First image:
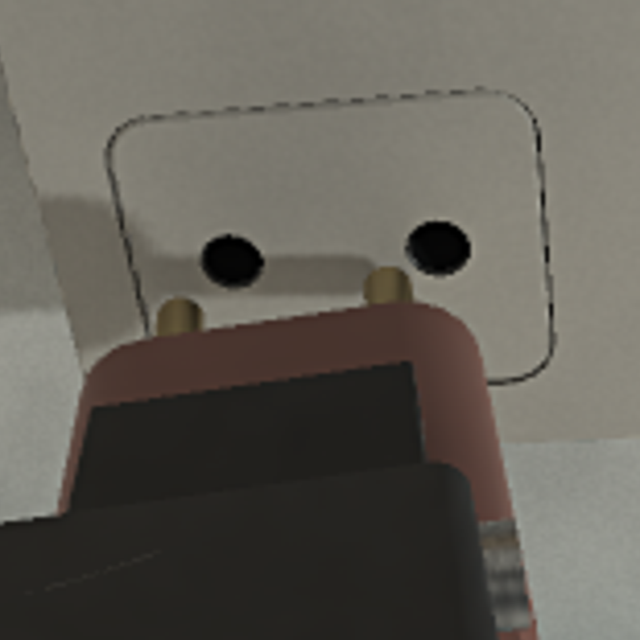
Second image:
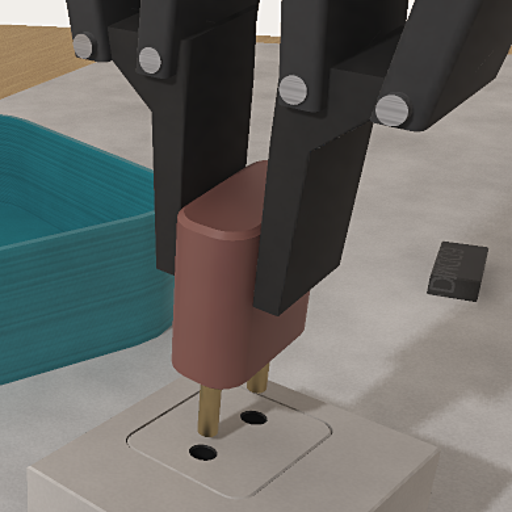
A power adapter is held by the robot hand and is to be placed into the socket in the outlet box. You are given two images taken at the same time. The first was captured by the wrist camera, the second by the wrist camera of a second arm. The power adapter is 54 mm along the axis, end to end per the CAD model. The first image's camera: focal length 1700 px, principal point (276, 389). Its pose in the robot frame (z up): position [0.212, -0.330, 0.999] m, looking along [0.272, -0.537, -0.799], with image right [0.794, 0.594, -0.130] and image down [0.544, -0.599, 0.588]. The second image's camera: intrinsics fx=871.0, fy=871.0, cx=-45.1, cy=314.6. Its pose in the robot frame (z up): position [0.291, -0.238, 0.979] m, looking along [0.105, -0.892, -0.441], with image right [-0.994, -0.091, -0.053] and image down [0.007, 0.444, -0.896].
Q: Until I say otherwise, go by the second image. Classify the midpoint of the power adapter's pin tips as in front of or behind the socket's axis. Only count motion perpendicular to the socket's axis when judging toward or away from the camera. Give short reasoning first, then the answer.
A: The second image: leading end at (232, 409), socket at (229, 434)
The first image: leading end at (283, 300), socket at (333, 255)
Let g be the gap along the axis, d the offset away from the second image's camera, and s the offset to the right in the second image
s ≈ 0.2 mm
In the second image it looks 5.5 mm out along the axis: 0.84 g + 0.55 d = 5.5
In the first image it looks -3.7 mm across the axis (right is positive): -0.67 d - 0.74 s = -3.7
Solving: g = 3.1 mm, d = 5.3 mm
So: Behind
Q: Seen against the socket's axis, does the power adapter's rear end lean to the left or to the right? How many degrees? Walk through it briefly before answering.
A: Leading end at (232, 409)
50 mm back along its center line: (251, 210)
If it were straight, that would be at (254, 194)
The difference has a component of 1.6 px to the left
At about 5.45 px/mm, that's 1.6 / 5.45 = 0.3 mm
Its rear end leans asin(0.3 / 50) = 0° that way
So: 0°
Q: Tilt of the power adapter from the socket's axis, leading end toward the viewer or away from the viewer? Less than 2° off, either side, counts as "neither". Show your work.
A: Leading end at (232, 409)
50 mm back along its center line: (251, 210)
If it were straight, that would be at (254, 194)
The difference has a component of 13.3 px toward the viewer
At about 1.69 px/mm, that's 13.3 / 1.69 = 7.9 mm
Its rear end leans asin(7.9 / 50) = 9° that way, so its leading end points away from the viewer
So: Away
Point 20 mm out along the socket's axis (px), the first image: (308, 383)
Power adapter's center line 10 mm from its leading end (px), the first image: (283, 354)
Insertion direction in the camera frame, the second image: [0.05, 0.90, 0.44]
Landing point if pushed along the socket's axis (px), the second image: (231, 421)
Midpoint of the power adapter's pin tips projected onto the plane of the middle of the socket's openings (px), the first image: (288, 281)
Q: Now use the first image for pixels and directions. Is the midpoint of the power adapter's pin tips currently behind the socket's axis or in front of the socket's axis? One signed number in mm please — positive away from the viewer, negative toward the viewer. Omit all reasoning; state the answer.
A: +3.9
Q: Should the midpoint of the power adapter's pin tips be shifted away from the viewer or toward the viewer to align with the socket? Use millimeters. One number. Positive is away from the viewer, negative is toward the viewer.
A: -3.9
